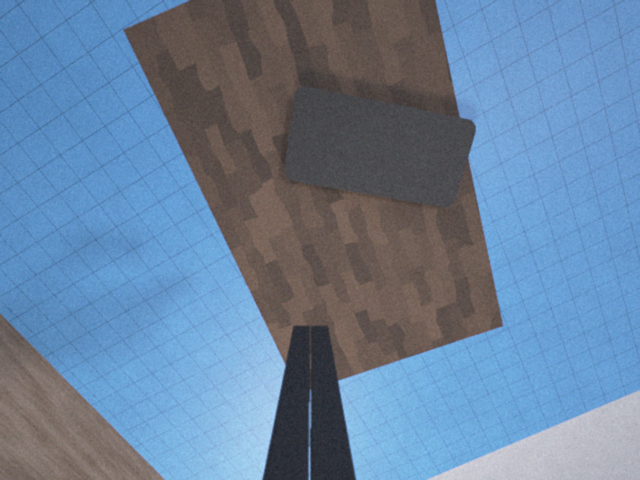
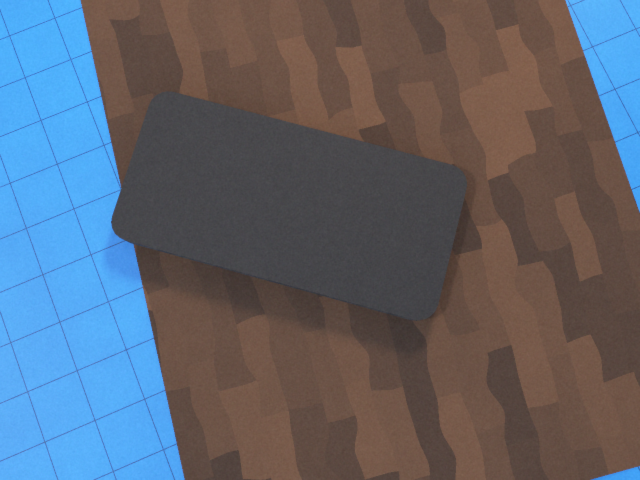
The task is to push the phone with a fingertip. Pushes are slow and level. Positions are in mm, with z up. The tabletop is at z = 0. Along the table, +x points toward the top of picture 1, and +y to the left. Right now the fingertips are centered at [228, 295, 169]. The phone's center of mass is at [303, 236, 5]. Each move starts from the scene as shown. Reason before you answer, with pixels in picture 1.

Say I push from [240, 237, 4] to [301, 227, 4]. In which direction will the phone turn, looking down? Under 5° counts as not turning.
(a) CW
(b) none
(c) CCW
Center of mass: [378, 151]
Path: [373, 221] to [388, 153]
Looking along the push, its line passes 9 mm right of the center of mass.
Pushing on the right turns it counterclockwise.
Answer: c

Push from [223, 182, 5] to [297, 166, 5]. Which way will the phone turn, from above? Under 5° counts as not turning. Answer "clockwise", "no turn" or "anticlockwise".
Center of mass: [378, 151]
Path: [429, 238] to [455, 158]
Looking along the push, its line passes 70 mm right of the center of mass.
Pushing on the right turns it counterclockwise.
Answer: anticlockwise
